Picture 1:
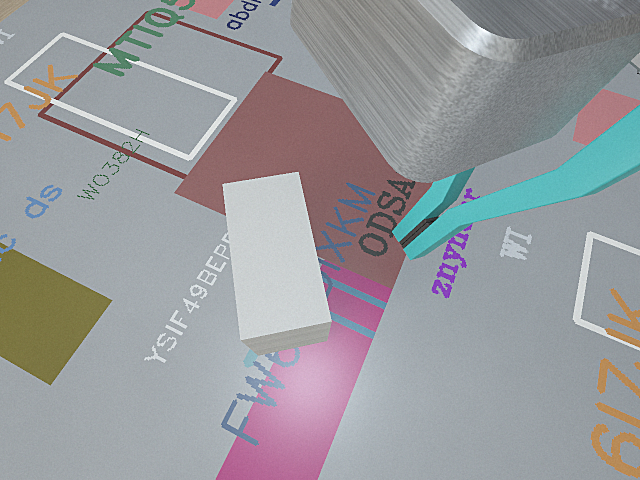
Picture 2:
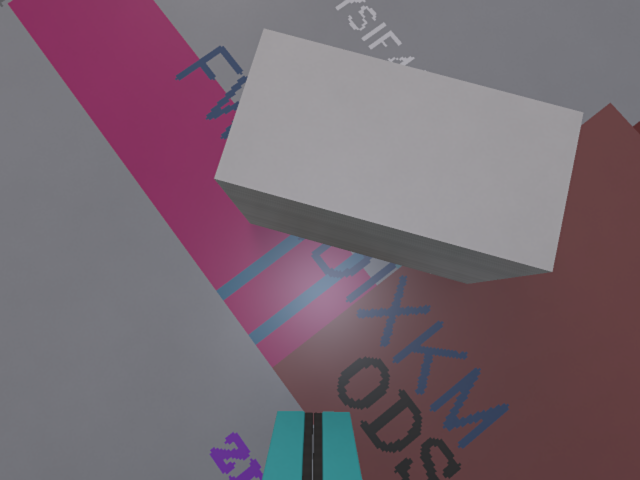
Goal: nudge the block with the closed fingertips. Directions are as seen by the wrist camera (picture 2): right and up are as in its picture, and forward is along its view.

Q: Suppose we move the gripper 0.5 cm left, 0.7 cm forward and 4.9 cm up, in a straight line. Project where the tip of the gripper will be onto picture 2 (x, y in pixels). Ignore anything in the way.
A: [293, 220]

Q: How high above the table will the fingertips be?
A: 2.3 cm

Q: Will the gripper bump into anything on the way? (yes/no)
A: yes
